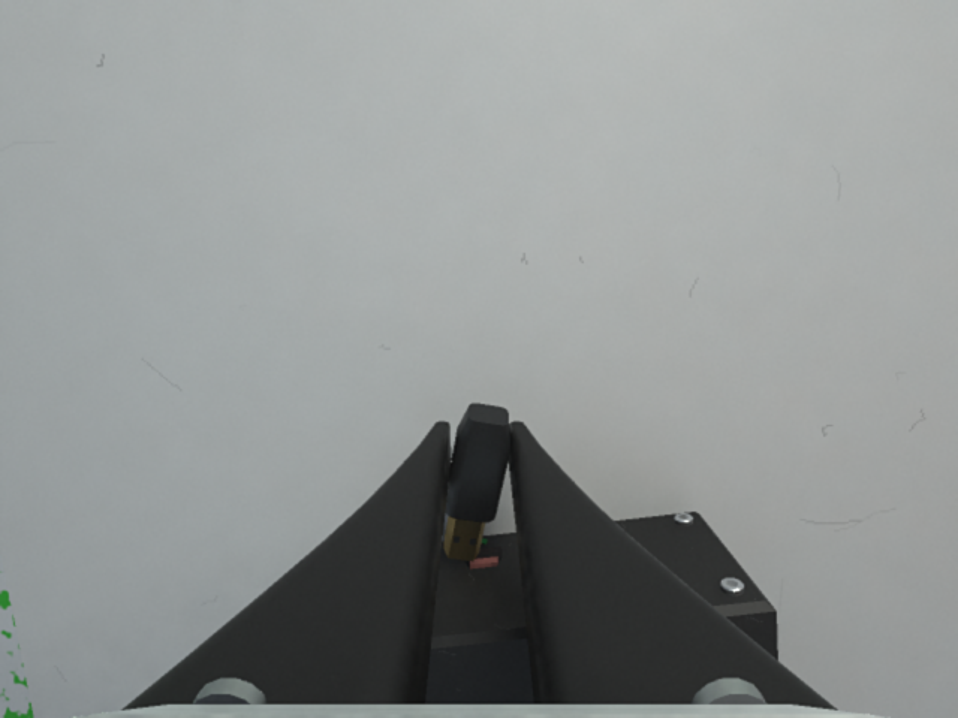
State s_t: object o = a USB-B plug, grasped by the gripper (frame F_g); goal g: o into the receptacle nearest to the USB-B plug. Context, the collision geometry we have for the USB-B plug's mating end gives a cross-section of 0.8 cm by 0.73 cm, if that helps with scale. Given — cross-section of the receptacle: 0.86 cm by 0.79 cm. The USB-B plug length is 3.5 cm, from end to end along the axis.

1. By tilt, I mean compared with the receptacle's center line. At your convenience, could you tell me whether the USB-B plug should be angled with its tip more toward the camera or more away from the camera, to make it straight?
Toward

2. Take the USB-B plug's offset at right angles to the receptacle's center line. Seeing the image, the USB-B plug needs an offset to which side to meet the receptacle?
The right

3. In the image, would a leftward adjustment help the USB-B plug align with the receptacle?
No

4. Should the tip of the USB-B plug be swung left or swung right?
It should be swung right.

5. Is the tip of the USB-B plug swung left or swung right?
It's swung left.

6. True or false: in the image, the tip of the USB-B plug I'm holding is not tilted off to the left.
False
